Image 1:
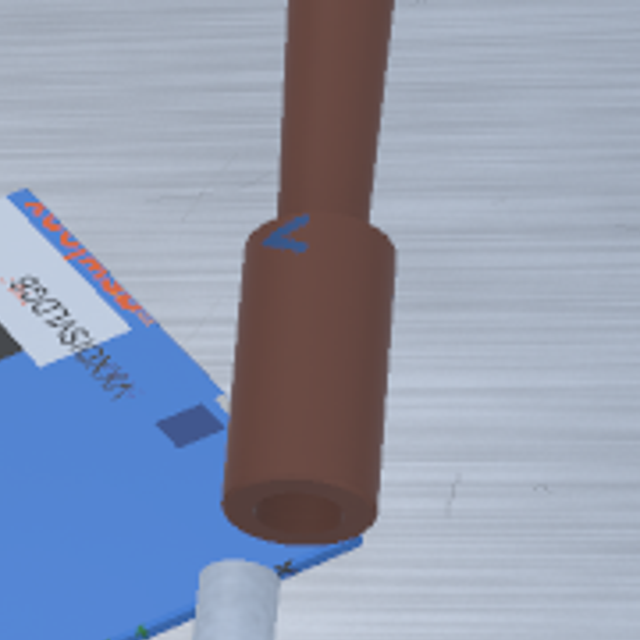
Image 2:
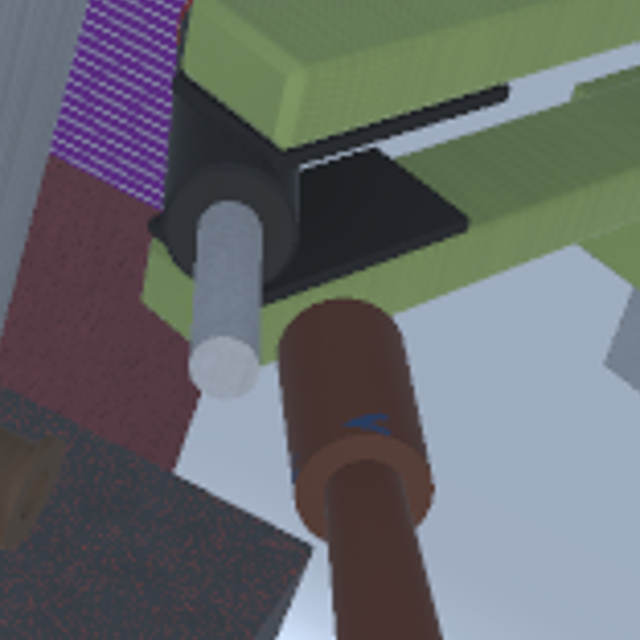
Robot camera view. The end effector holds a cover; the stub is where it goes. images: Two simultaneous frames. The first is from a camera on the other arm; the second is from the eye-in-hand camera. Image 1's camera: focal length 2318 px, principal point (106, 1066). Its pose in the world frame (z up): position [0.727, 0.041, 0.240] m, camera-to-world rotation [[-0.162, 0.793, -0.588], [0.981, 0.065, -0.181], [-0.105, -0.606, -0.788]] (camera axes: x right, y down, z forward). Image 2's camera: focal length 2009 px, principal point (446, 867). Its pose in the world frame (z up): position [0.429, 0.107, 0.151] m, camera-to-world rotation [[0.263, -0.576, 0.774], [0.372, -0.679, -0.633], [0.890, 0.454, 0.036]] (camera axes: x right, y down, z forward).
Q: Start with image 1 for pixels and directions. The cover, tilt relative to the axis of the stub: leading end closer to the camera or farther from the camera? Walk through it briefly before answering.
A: Leading end at (298, 513)
30 mm back along its center line: (328, 151)
If it were straight, that would be at (334, 171)
The difference has a component of 20.1 px closer to the camera
At about 8.63 px/mm, that's 20.1 / 8.63 = 2.3 mm
Its rear end leans asin(2.3 / 30) = 4° that way, so its leading end points farther from the camera
So: farther
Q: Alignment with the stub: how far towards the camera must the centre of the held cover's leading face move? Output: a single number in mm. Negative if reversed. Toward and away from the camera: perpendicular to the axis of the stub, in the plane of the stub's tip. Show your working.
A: Image 1: leading end at (298, 513), stub at (240, 580)
Image 2: leading end at (340, 353), stub at (224, 368)
Let g be the gap along the axis, d the offset away from image 1's camera, and s the offset to the right in image 1
s ≈ 3.9 mm
In image 1 it looks 5.2 mm out along the axis: 0.88 g - 0.48 d + 0.01 s = 5.2
In image 2 it looks 10.3 mm across the axis (right is positive): -0.99 d + 0.13 s = 10.3
Solving: g = 0.5 mm, d = -9.9 mm
So: -9.9
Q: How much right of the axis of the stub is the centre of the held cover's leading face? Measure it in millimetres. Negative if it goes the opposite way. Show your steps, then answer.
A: Leading end at (298, 513), stub at (240, 580)
Gap along the axis ≈ 0.5 mm
Pushed straight on, it lands at (298, 520)
Its miss has a component of 51.3 px right
Scale that way ≈ 13.2 px/mm
Offset = 51.3 / 13.2 = 3.9 mm
So: 3.9
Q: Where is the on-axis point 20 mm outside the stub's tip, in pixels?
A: (264, 358)
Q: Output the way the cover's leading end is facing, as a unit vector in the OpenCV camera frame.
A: [-0.09, 0.97, -0.21]
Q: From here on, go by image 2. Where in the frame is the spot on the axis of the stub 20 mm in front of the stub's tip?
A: (219, 493)
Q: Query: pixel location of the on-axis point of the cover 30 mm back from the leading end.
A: (375, 560)
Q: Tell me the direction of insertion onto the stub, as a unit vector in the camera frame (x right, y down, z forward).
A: [-0.06, -0.70, 0.71]
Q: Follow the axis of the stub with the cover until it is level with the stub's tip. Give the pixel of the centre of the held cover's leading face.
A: (340, 350)
